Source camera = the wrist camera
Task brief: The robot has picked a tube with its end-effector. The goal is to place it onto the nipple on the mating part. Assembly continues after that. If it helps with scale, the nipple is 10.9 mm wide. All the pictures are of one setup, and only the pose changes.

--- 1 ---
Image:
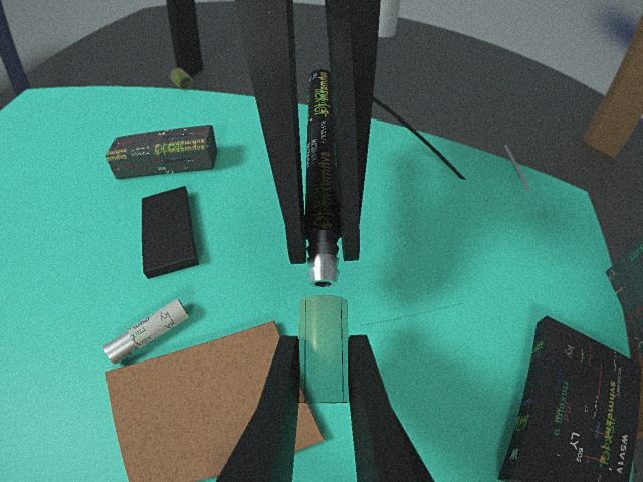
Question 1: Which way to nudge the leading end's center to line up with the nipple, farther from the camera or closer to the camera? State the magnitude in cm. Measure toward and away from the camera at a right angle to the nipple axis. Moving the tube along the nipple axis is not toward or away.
0.00 cm
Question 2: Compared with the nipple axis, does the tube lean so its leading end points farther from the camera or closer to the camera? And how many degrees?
0.0 degrees
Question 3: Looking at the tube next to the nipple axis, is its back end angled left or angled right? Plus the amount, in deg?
0.0 degrees

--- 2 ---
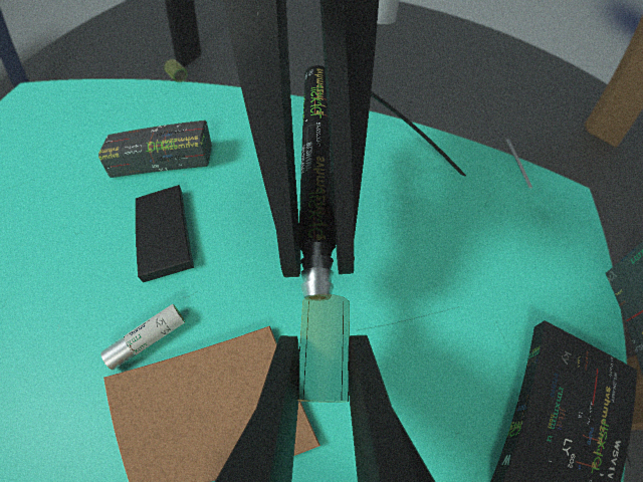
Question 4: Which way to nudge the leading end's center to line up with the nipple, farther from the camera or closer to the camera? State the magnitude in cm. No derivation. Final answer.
0.12 cm closer
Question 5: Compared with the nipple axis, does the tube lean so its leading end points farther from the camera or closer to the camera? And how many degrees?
7.3 degrees farther
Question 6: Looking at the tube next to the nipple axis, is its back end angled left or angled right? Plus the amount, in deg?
2.6 degrees left

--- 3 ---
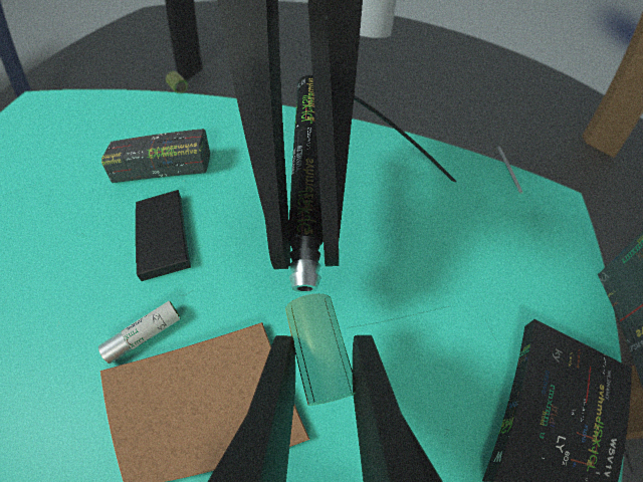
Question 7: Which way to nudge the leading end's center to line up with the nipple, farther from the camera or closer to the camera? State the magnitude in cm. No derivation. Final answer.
0.20 cm farther
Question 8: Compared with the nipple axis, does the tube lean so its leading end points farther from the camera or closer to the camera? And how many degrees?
7.1 degrees farther
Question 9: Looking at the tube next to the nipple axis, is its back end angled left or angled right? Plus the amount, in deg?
13.5 degrees right

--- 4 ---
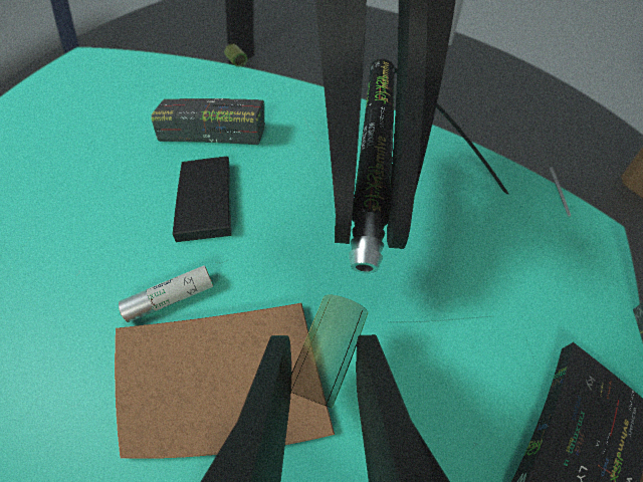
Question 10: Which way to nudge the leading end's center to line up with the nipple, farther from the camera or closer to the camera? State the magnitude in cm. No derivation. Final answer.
0.72 cm closer
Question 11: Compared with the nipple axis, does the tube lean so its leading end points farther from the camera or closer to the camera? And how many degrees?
0.7 degrees farther
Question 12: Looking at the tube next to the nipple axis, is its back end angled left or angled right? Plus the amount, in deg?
12.0 degrees left

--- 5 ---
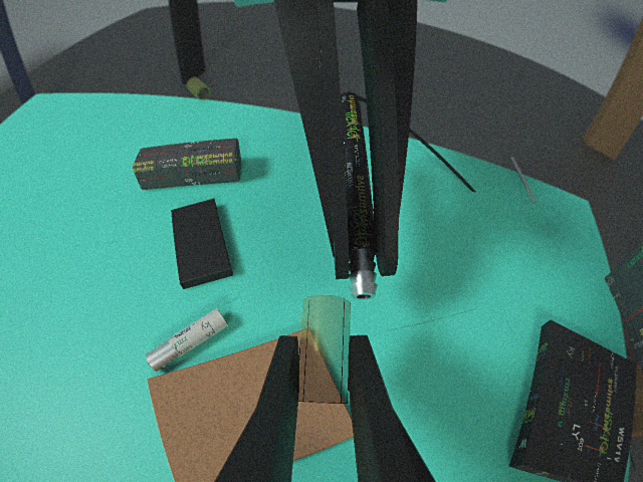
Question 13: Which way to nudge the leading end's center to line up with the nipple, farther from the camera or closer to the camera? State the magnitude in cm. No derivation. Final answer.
1.60 cm farther
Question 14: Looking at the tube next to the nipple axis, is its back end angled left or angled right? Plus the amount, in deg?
3.0 degrees left

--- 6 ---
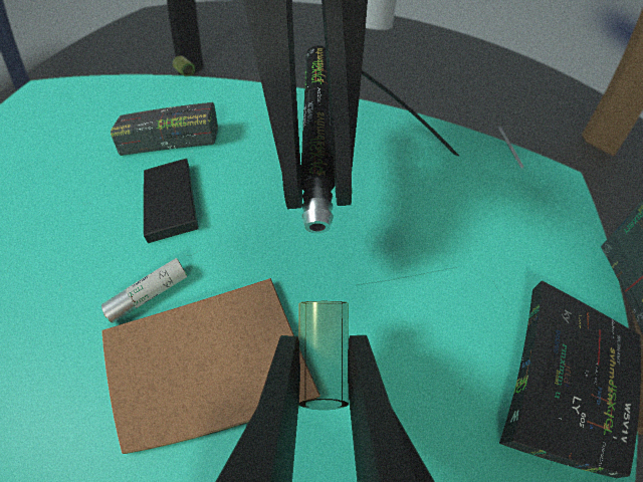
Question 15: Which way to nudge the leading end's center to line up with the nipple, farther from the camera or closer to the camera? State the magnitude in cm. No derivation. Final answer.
0.13 cm closer
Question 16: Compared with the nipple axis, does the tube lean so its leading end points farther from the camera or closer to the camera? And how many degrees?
12.2 degrees closer
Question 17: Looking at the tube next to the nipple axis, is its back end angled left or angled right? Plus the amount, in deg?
0.3 degrees left

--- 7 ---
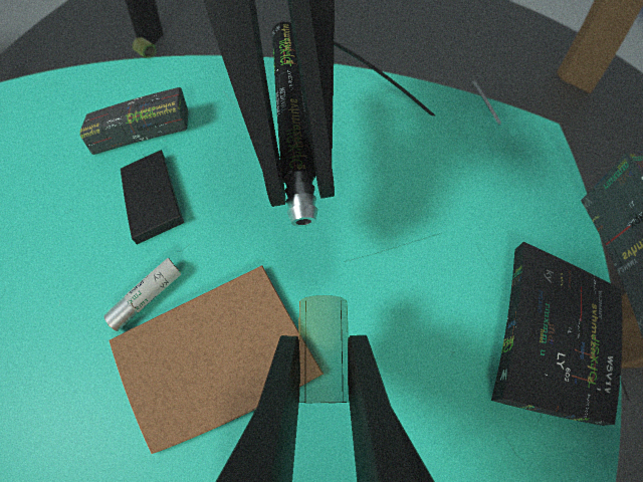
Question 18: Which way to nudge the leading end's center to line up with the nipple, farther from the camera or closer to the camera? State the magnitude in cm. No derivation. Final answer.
0.10 cm farther
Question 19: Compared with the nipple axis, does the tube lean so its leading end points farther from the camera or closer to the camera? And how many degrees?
9.1 degrees farther
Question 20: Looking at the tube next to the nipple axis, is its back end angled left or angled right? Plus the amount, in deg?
6.6 degrees left
